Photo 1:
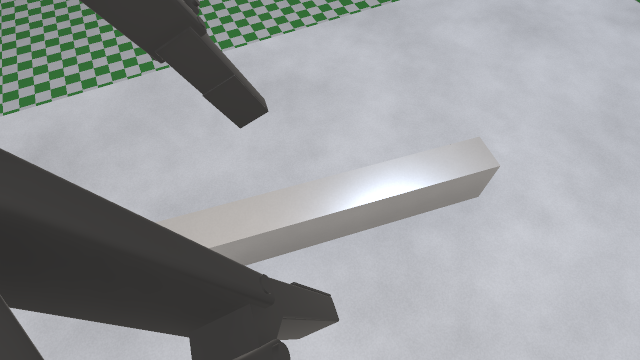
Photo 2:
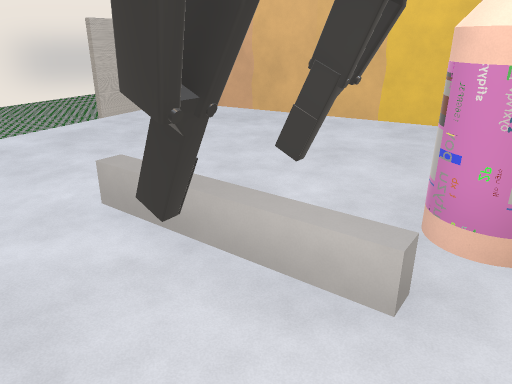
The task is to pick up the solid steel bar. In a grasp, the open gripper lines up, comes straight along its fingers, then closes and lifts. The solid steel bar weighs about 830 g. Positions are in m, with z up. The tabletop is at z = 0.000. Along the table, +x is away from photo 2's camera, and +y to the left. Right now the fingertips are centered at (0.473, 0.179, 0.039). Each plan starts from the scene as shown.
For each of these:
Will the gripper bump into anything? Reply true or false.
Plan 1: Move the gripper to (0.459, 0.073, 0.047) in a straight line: true
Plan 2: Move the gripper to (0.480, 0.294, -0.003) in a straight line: true
